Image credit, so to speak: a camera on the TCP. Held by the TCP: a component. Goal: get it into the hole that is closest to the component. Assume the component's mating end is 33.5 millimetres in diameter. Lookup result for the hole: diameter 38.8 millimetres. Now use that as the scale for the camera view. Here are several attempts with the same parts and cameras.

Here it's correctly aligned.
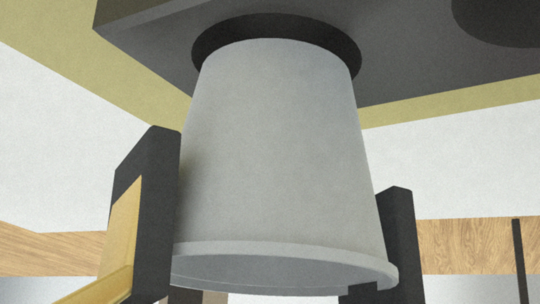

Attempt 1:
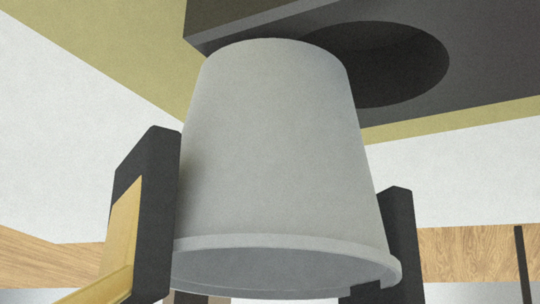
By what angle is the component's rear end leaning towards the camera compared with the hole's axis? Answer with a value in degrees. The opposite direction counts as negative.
1
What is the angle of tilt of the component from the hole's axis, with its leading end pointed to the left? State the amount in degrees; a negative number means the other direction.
1
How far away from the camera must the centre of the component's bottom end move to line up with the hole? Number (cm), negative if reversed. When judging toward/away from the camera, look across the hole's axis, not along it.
0.16
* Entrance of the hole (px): [361, 70]
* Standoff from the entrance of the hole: 0.36 cm

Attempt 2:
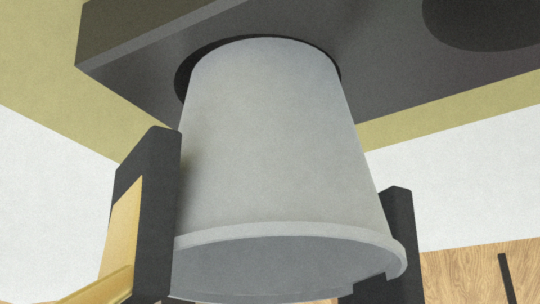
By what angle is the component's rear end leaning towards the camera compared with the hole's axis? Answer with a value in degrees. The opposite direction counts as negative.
0
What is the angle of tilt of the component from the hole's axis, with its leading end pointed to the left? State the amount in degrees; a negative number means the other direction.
0
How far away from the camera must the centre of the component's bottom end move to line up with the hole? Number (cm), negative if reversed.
0.20
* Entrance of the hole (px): [258, 87]
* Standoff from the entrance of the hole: 0.05 cm

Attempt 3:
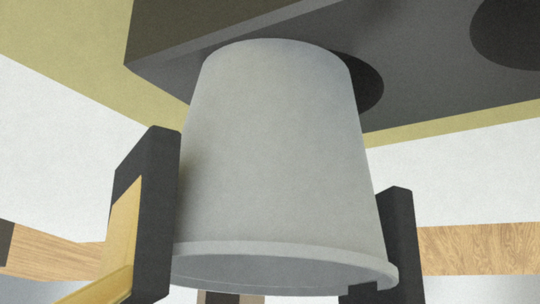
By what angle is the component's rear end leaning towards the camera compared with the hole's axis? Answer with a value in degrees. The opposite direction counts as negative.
0
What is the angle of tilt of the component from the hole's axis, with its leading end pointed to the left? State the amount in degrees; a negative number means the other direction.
0
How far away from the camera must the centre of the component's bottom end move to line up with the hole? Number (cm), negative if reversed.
0.56
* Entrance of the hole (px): [300, 90]
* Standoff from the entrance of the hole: 0.02 cm

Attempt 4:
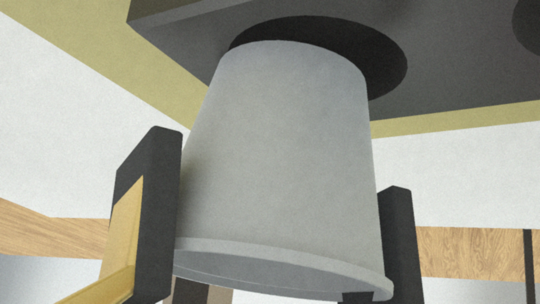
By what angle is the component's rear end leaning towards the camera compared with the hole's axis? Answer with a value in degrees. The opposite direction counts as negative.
0
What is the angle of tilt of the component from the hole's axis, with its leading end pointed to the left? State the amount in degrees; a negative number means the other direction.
-2
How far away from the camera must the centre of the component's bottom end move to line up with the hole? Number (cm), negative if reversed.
-0.55
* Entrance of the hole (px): [315, 67]
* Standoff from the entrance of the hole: 0.08 cm
